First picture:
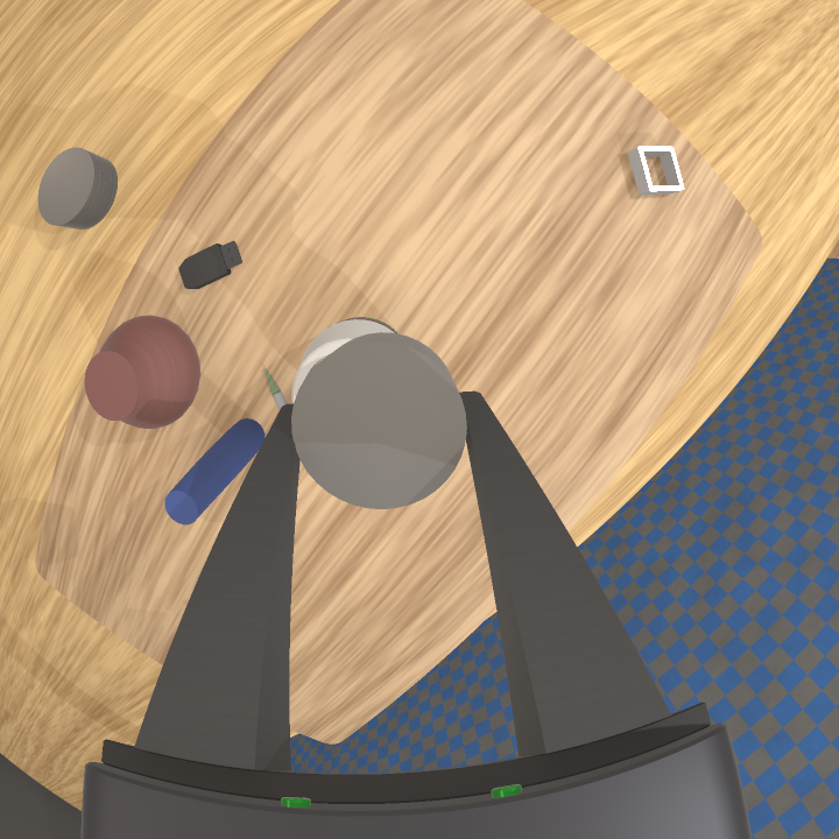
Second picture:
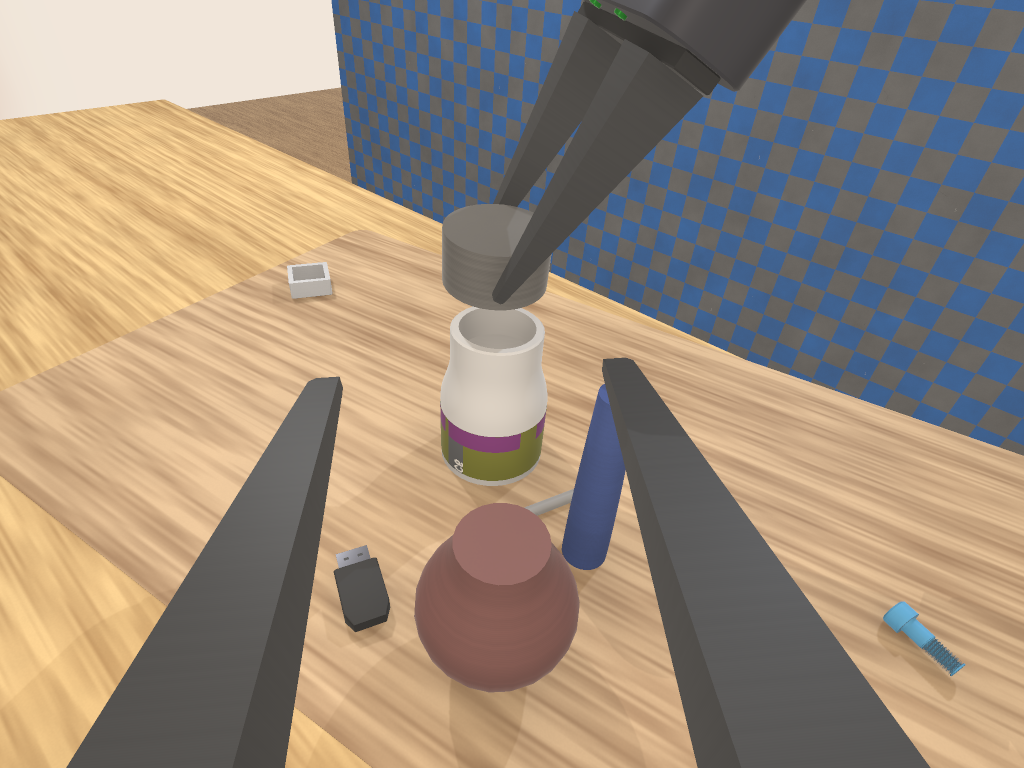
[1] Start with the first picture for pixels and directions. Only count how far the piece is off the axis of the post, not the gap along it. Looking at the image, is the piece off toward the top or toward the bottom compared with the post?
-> It's off toward the top of the image.
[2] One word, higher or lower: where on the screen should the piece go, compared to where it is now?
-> lower
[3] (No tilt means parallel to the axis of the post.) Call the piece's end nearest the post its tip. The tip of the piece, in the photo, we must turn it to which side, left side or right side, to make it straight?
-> left
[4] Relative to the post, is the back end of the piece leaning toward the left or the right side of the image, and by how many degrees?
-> Toward the left side, 3.5 degrees
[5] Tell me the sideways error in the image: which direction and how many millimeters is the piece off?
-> Right, 13.3 mm
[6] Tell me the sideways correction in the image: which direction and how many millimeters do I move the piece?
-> Left, 13.3 mm
